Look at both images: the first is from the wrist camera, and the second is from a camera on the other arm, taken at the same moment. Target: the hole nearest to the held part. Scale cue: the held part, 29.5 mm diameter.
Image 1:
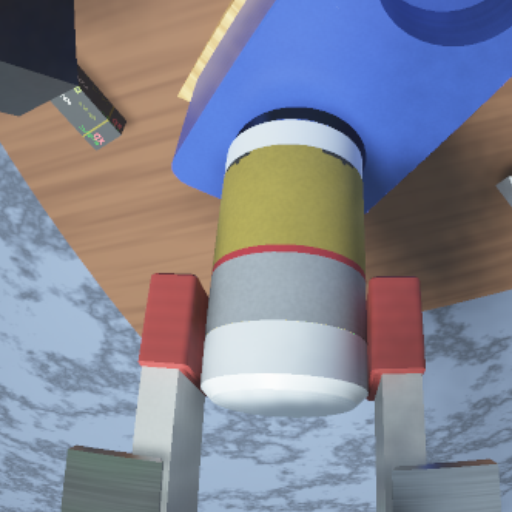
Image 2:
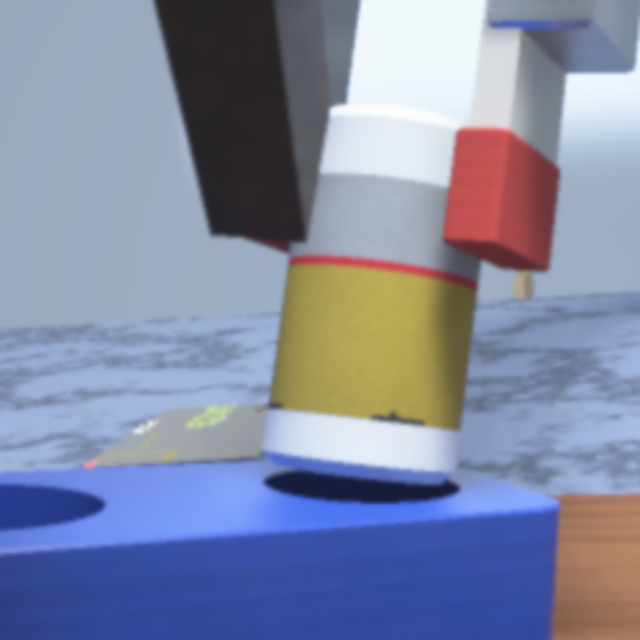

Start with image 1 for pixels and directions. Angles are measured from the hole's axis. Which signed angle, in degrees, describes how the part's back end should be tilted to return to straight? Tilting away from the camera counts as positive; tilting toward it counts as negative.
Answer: -9°

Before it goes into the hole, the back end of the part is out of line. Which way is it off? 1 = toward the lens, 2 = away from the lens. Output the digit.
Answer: 2

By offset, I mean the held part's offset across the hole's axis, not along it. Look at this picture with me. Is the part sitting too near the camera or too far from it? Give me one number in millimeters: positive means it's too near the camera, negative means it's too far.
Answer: +3 mm

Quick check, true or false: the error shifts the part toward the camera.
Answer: True

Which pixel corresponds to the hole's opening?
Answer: (299, 158)

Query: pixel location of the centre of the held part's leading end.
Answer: (295, 156)

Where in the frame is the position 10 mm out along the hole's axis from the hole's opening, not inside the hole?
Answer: (296, 191)

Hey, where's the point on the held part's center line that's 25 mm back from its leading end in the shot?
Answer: (289, 258)

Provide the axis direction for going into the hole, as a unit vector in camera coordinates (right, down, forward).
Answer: [0.00, -0.71, 0.71]

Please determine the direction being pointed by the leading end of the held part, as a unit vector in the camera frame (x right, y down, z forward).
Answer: [0.00, -0.81, 0.59]

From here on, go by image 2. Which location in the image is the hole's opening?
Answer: (362, 484)

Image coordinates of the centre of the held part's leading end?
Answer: (357, 473)

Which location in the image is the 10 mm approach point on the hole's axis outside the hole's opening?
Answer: (366, 420)

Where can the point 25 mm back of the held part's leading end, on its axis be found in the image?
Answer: (379, 311)

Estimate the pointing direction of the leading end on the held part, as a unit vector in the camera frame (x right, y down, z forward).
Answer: [-0.12, 0.99, -0.11]

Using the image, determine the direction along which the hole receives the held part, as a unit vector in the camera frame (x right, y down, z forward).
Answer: [-0.06, 1.00, 0.04]

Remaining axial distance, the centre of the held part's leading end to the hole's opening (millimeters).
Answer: 2 mm

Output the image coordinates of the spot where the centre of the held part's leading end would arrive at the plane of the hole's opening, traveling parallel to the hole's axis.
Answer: (357, 487)

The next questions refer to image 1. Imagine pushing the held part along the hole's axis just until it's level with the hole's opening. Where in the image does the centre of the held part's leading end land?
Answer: (295, 149)
